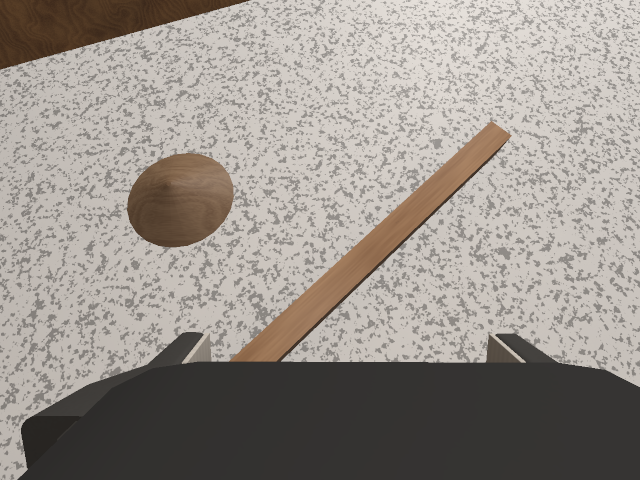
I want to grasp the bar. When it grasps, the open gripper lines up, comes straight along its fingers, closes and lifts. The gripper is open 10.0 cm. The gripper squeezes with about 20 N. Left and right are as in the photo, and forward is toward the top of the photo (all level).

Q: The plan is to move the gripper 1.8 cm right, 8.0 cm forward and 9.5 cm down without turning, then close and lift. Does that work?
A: Yes.
